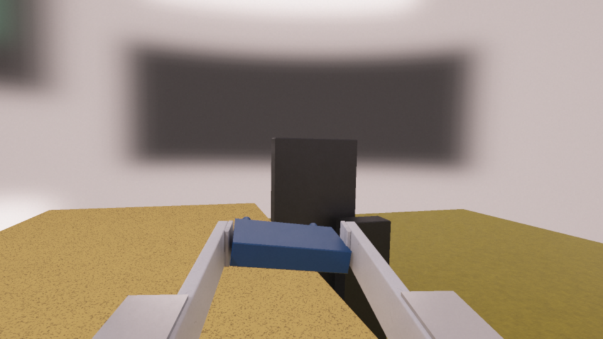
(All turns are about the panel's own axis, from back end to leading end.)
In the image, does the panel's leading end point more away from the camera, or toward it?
away
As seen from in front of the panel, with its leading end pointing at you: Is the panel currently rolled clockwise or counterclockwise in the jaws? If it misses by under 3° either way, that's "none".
counterclockwise
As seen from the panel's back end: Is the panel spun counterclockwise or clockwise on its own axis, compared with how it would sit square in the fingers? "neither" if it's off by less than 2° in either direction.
clockwise
